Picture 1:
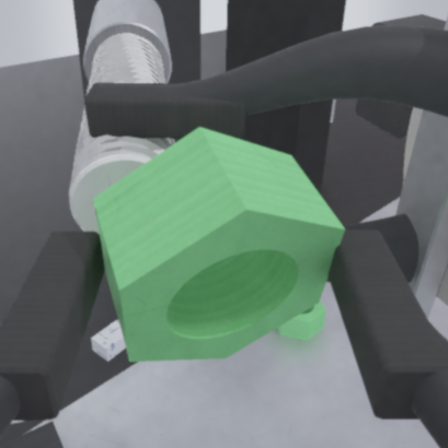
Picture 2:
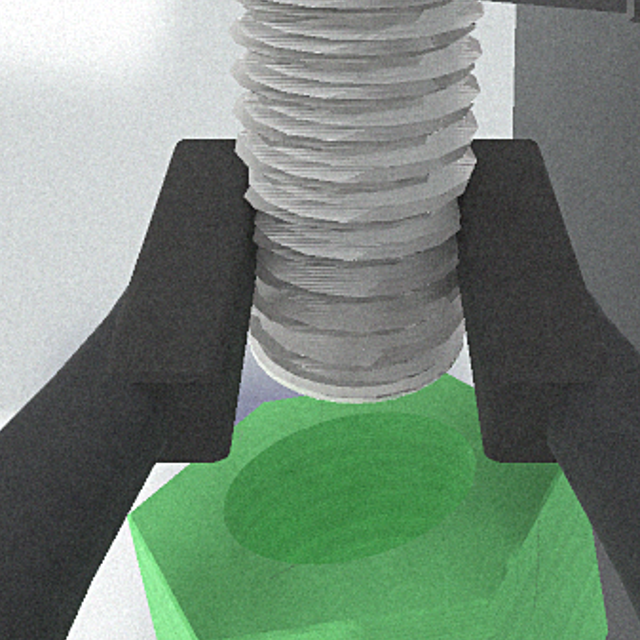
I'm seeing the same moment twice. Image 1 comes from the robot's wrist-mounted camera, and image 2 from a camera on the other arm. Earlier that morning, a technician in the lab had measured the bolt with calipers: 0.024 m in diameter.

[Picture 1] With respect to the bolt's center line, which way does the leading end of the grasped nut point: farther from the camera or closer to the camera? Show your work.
Leading end at [195, 215]
20 mm back along its center line: [233, 295]
If it were straight, that would be at [208, 286]
The difference has a component of 15.5 px farther from the camera
At about 4.18 px/mm, that's 15.5 / 4.18 = 3.7 mm
Its back end leans asin(3.7 / 20) = 11° that way, so its leading end points closer to the camera
Answer: Closer
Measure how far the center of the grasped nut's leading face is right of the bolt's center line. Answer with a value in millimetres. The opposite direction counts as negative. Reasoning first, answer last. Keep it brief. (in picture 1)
Leading end at [195, 215], bolt at [126, 205]
Gap along the axis ≈ 6.4 mm
Pushed straight on, it lands at [192, 197]
Its miss has a component of 66.5 px right
Scale that way ≈ 4.81 px/mm
Offset = 66.5 / 4.81 = 13.8 mm
Answer: 13.8
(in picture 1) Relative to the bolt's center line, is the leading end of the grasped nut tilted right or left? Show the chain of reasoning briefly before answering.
Leading end at [195, 215]
20 mm back along its center line: [233, 295]
If it were straight, that would be at [208, 286]
The difference has a component of 25.7 px right
At about 5.83 px/mm, that's 25.7 / 5.83 = 4.4 mm
Its back end leans asin(4.4 / 20) = 13° that way, so its leading end points left
Answer: Left
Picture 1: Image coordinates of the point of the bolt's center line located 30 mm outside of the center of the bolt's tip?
[125, 313]
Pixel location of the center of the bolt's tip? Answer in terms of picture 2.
[356, 335]
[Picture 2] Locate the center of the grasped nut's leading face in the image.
[349, 477]
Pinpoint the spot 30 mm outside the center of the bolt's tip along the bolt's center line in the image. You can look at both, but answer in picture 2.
[356, 543]
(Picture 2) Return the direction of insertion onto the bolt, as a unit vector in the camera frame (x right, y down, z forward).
[0.00, -0.93, -0.37]
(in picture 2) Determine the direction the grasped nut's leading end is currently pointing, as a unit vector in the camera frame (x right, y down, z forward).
[-0.18, -0.97, -0.14]
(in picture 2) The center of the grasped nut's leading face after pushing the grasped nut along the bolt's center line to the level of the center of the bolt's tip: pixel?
[348, 424]
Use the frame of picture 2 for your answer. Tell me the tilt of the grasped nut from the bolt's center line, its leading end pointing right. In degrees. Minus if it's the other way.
-10
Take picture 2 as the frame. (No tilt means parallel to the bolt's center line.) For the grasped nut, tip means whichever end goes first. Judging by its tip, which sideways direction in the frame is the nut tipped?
Left
